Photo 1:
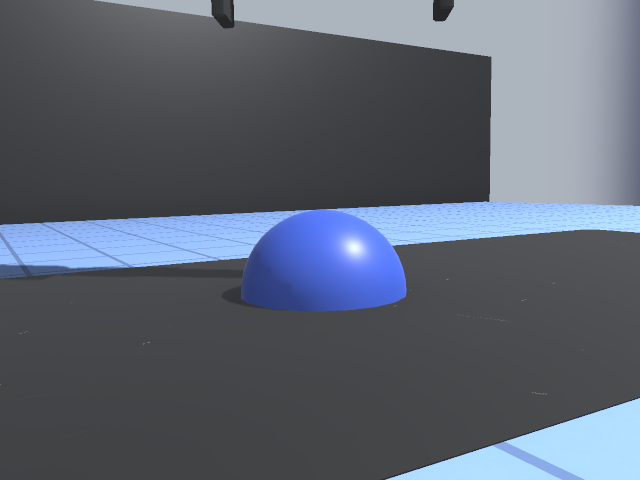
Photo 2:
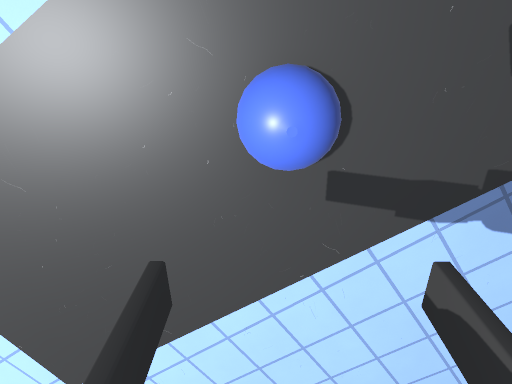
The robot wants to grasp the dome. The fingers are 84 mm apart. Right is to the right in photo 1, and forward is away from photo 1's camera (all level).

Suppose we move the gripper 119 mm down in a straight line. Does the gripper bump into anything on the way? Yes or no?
Yes
